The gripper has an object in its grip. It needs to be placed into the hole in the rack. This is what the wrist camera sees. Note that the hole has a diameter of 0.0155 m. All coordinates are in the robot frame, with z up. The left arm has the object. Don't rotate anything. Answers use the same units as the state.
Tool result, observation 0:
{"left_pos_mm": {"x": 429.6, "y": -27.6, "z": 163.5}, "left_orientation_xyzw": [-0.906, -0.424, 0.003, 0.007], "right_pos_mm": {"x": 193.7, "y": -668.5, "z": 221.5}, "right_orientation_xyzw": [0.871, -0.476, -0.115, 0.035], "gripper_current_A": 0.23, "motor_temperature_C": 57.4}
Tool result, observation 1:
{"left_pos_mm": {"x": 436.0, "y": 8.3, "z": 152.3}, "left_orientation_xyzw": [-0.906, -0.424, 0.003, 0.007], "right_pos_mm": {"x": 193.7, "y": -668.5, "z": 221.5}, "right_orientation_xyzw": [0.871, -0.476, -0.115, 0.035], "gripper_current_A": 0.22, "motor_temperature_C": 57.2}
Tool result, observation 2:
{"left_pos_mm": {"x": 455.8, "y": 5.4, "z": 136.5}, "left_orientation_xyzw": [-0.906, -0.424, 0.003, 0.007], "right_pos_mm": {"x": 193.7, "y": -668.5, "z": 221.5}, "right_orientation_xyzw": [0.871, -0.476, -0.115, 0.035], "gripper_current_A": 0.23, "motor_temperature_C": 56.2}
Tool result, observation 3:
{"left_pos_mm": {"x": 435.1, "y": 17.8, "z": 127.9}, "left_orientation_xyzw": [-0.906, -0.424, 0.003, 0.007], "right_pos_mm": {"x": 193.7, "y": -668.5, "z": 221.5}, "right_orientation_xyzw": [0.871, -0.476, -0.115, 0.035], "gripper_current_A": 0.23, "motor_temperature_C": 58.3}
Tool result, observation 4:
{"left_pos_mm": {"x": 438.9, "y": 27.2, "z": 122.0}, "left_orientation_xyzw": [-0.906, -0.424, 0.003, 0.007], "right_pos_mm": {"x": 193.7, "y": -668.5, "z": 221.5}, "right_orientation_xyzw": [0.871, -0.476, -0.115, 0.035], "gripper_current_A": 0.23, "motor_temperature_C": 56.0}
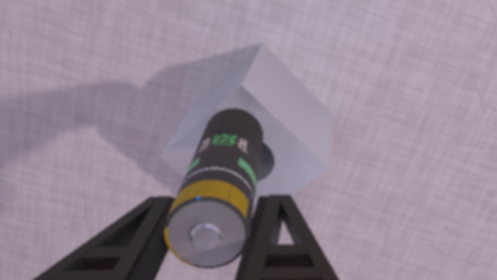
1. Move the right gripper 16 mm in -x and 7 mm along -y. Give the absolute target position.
{"x": 177.7, "y": -675.5, "z": 221.5}
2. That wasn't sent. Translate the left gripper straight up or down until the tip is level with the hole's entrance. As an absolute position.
{"x": 438.9, "y": 27.2, "z": 106.7}
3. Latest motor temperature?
56.0 C
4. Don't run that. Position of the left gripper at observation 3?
{"x": 435.1, "y": 17.8, "z": 127.9}
